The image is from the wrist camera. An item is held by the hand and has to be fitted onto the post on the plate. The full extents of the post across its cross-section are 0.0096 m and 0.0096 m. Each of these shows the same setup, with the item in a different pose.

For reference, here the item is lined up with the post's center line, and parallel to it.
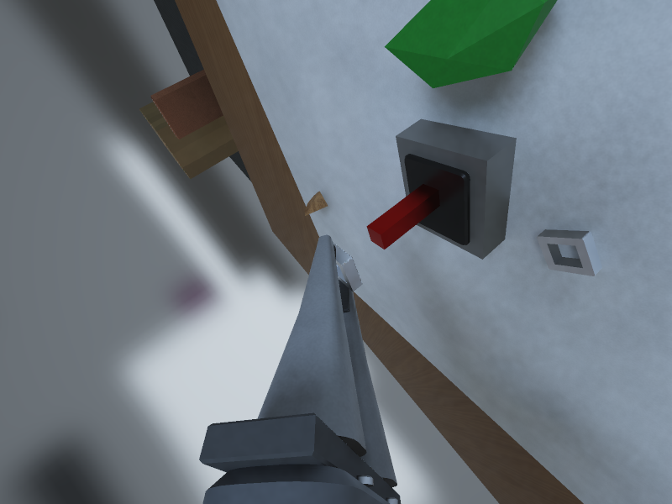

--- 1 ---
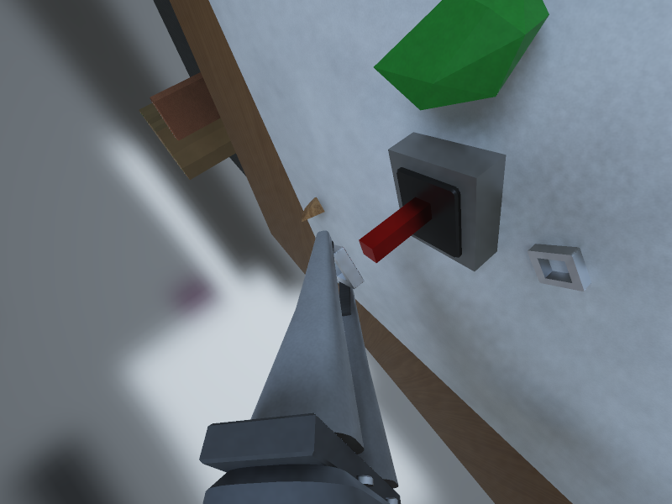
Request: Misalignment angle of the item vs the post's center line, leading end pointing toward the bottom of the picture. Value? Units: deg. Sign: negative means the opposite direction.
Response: 0.0
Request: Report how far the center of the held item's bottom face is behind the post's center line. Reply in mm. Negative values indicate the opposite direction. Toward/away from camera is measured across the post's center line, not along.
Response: -2.7
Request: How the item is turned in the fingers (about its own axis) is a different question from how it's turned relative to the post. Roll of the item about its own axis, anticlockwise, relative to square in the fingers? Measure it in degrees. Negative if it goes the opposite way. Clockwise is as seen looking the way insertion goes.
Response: +25.7
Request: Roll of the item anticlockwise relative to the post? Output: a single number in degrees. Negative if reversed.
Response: +25.7
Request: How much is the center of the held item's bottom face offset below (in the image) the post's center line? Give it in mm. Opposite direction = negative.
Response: -2.7
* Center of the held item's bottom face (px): [345, 261]
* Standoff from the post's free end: 11.9 mm

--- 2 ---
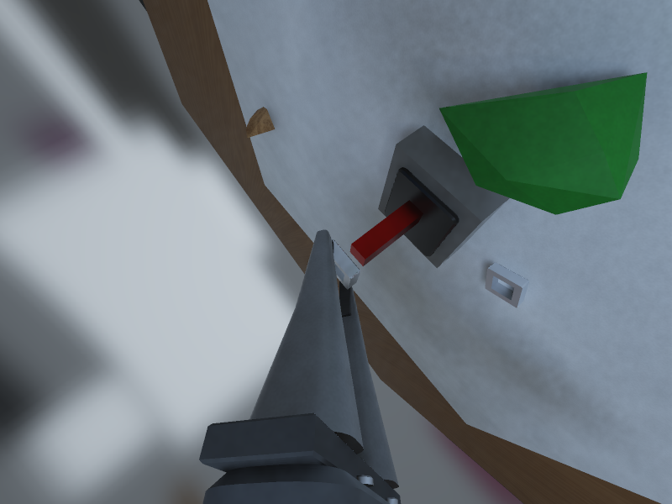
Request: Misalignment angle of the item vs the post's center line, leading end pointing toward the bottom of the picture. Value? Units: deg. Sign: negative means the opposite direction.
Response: +0.5
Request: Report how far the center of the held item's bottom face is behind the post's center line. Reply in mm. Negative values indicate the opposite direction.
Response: -4.3
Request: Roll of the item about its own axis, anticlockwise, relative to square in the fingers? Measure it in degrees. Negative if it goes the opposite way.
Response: -30.7
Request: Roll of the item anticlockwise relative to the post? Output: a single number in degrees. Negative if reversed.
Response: -2.1
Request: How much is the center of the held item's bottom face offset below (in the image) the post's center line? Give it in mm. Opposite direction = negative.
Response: -1.2
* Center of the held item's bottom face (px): [345, 261]
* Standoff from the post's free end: 7.3 mm

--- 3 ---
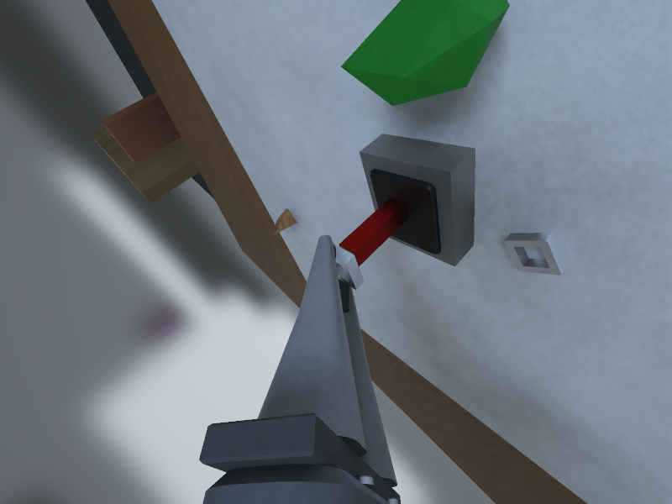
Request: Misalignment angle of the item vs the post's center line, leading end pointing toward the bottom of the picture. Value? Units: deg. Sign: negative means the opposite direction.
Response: -0.3
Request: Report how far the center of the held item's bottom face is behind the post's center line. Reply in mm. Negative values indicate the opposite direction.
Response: -0.7
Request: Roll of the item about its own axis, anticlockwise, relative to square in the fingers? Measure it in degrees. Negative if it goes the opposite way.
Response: 0.0
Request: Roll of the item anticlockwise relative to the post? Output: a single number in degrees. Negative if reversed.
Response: 0.0
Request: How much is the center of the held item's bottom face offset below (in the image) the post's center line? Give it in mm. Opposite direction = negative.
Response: +0.5
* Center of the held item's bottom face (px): [345, 260]
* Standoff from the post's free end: 3.0 mm

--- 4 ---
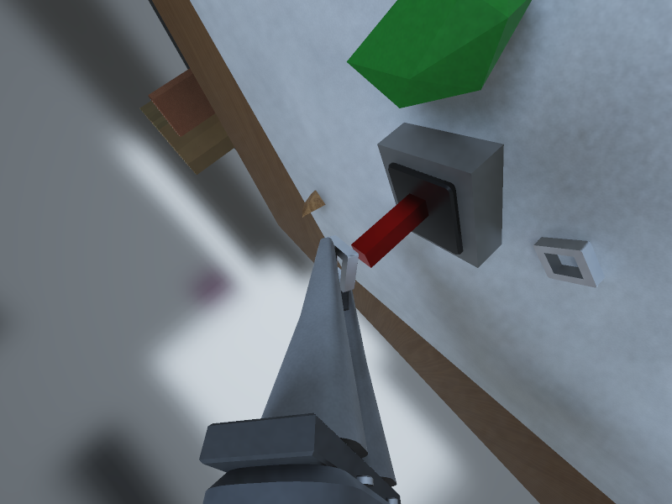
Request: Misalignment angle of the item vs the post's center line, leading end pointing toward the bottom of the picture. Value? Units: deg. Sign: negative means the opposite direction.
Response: +21.9
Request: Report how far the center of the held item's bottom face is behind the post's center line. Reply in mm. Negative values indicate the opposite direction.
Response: +2.7
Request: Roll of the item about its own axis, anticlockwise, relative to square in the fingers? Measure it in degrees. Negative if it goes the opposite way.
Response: +0.5
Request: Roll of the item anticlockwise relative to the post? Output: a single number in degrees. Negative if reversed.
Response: 0.0
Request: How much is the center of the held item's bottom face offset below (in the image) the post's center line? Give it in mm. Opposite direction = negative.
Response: -3.0
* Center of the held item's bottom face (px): [344, 261]
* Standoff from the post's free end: 6.4 mm

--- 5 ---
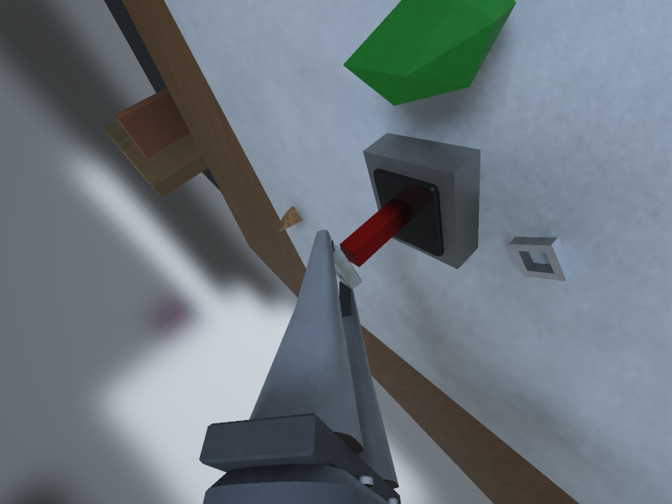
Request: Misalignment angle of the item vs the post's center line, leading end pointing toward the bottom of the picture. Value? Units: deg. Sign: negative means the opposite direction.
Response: +5.5
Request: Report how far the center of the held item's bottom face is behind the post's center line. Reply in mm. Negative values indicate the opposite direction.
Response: -0.3
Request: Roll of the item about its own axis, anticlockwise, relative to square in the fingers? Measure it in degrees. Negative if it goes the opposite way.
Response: +31.4
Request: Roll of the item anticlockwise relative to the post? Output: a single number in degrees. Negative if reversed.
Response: +31.5
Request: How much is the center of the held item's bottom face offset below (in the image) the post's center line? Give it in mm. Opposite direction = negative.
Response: +0.7
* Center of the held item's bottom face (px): [345, 261]
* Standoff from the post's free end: 3.3 mm
